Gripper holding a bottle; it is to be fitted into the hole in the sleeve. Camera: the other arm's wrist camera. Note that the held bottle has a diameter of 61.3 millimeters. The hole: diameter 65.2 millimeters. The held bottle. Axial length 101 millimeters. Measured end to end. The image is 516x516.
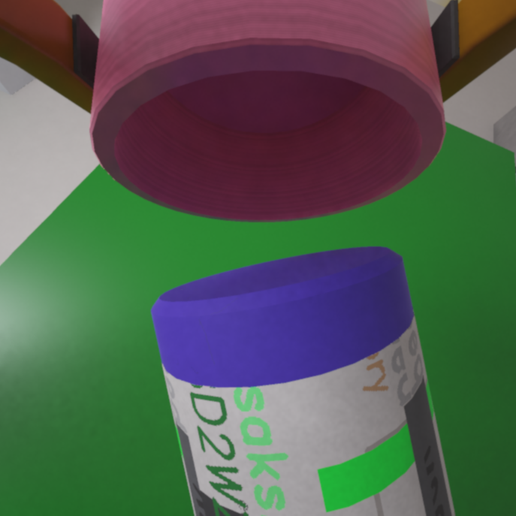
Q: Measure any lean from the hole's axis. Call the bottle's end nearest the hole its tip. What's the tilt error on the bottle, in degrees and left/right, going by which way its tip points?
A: 10° left

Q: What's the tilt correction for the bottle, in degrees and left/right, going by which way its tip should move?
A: 10° right

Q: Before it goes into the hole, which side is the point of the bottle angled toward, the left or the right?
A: It's angled toward the left.

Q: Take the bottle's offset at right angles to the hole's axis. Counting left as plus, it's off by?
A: -1 mm

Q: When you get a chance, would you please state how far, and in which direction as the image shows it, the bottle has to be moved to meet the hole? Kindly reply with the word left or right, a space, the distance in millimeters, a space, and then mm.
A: left 1 mm

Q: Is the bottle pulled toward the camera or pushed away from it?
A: pushed

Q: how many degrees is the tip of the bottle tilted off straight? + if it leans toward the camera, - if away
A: +10°
